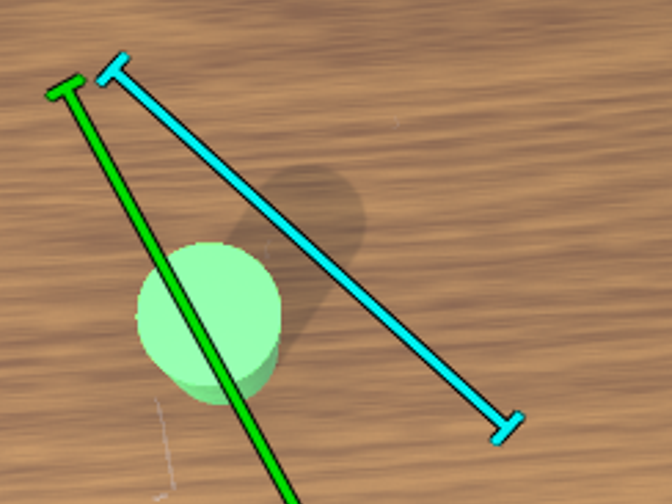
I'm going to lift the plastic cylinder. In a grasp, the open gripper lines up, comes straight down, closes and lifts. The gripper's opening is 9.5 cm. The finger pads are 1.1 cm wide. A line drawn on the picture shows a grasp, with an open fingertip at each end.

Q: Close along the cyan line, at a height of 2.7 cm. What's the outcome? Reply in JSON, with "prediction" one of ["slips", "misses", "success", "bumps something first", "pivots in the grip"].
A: {"prediction": "misses"}
